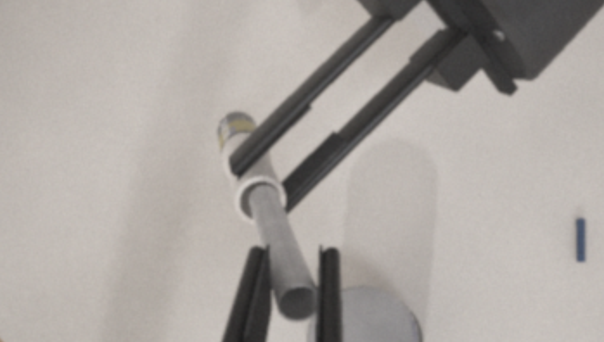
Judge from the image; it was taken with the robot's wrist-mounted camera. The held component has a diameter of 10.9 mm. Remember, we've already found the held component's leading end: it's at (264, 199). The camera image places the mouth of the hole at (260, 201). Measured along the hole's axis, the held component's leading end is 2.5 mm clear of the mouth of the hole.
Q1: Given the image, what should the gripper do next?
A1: It's lined up and straight, so push it straight in.

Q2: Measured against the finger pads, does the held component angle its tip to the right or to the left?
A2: left
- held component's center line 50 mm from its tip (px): (284, 262)
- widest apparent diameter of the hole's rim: 42 px
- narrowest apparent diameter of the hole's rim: 39 px
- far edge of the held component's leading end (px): (268, 212)
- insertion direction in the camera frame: [-0.25, -0.29, 0.92]
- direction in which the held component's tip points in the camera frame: [-0.24, -0.29, 0.93]
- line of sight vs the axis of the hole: 22 degrees
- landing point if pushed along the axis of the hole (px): (263, 197)
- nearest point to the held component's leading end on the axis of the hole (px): (261, 203)
